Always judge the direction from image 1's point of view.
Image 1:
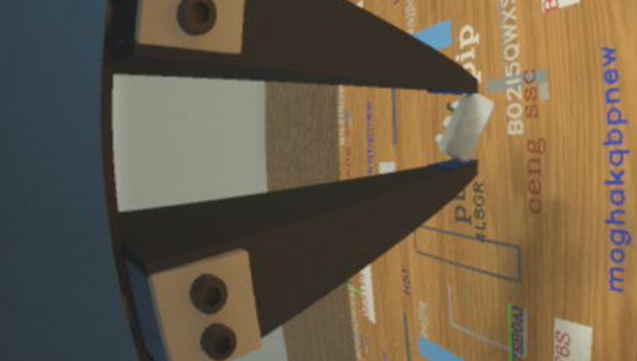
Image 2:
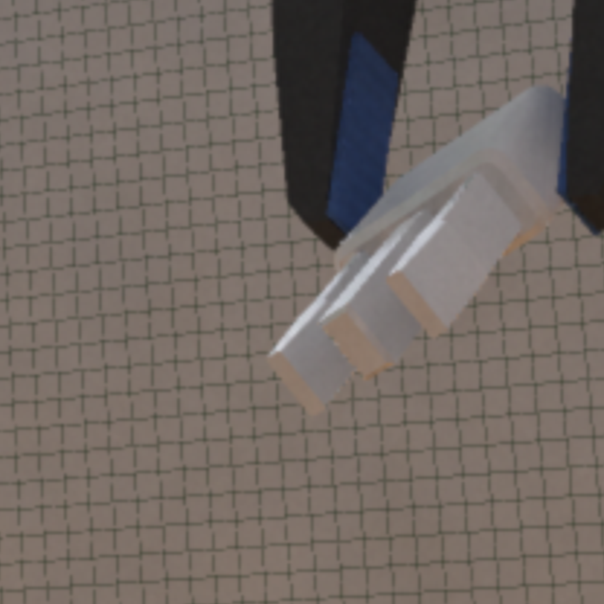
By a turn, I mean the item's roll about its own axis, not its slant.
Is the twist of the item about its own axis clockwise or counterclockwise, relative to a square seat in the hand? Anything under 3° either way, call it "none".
Clockwise
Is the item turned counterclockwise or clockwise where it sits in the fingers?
Clockwise
